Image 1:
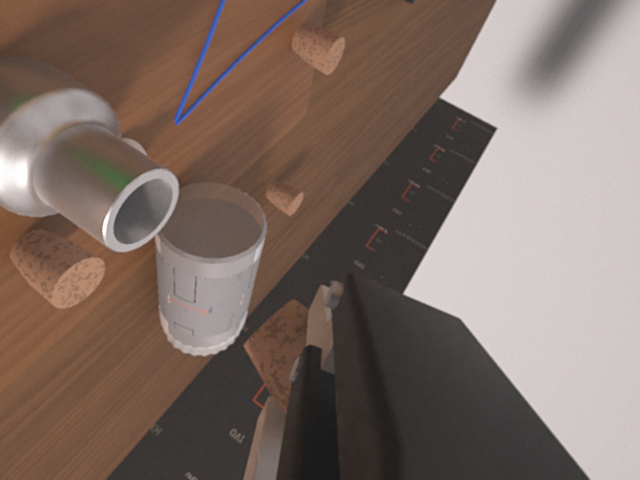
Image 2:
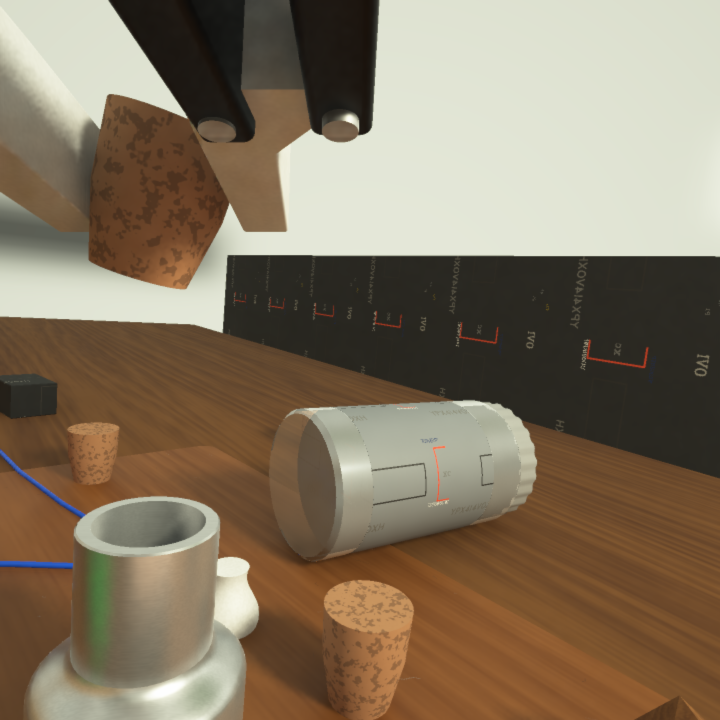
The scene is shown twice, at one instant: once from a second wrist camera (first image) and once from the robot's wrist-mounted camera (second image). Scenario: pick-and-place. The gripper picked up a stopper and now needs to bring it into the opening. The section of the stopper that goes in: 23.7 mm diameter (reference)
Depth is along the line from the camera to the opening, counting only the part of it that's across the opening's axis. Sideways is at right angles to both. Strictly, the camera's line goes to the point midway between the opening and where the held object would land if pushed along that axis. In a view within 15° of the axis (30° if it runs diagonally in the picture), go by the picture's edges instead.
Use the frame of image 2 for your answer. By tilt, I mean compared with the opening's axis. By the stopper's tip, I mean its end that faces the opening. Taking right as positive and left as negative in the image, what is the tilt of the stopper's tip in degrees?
-12.2°
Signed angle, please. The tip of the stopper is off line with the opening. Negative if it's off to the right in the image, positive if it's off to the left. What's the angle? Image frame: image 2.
12.2°
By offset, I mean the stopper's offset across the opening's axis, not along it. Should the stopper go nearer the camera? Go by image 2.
No
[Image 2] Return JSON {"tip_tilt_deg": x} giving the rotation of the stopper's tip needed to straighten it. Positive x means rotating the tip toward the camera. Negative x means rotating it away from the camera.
{"tip_tilt_deg": 6.6}
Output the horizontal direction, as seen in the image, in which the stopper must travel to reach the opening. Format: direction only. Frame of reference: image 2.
right
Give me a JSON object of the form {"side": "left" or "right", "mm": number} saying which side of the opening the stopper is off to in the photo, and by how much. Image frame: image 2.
{"side": "left", "mm": 4}
